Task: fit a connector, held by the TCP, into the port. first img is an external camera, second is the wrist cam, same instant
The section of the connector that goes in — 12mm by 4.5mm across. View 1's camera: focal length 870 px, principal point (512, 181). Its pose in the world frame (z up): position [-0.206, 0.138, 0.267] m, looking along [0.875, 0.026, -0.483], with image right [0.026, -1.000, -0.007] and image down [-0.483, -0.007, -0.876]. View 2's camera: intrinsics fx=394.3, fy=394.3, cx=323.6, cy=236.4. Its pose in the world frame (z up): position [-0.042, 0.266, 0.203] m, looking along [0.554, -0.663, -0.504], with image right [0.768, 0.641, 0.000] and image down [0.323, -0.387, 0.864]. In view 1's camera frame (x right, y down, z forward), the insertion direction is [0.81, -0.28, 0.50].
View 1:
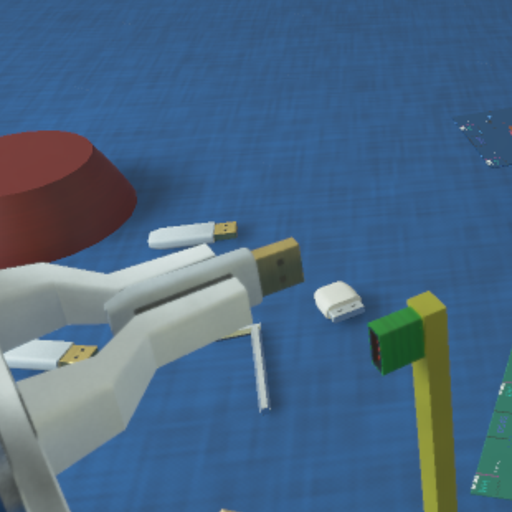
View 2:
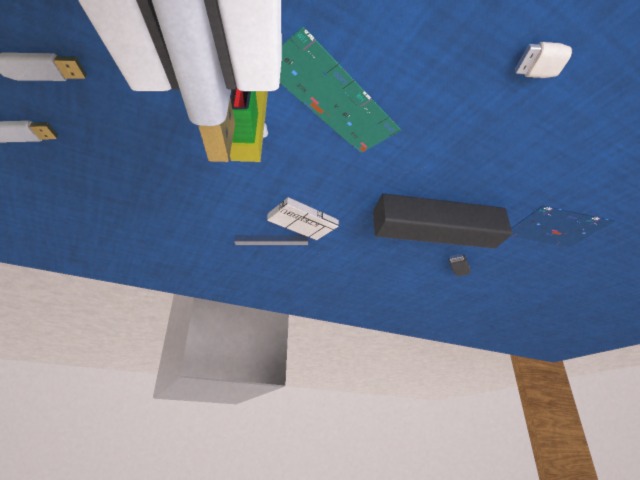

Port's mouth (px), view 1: (375, 349)
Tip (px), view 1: (298, 259)
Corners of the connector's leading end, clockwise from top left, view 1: (292, 236), (299, 244), (305, 282), (298, 274)
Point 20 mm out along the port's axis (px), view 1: (311, 376)
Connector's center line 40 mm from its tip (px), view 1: (142, 314)
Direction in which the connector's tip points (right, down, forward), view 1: [0.82, -0.29, 0.50]
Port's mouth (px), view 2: (240, 93)
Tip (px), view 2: (222, 142)
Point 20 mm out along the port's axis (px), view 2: (230, 33)
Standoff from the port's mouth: 17.9 mm
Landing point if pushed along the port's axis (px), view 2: (233, 189)
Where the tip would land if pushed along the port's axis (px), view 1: (360, 237)
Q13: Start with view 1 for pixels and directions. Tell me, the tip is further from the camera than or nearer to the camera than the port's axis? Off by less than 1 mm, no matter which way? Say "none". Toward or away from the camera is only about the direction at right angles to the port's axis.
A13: Nearer
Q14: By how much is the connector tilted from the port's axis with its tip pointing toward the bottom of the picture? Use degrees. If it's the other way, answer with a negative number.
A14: 0
